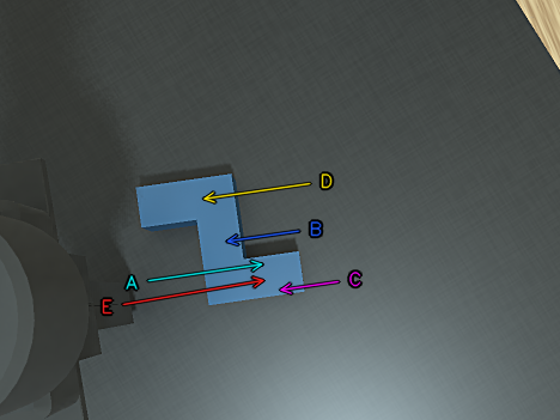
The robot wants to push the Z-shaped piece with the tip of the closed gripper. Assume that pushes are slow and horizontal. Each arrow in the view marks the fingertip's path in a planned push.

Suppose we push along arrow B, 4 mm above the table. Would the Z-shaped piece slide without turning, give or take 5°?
Yes.

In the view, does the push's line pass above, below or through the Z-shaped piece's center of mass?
Through it

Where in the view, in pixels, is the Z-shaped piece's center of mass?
(222, 241)

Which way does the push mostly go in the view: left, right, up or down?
left
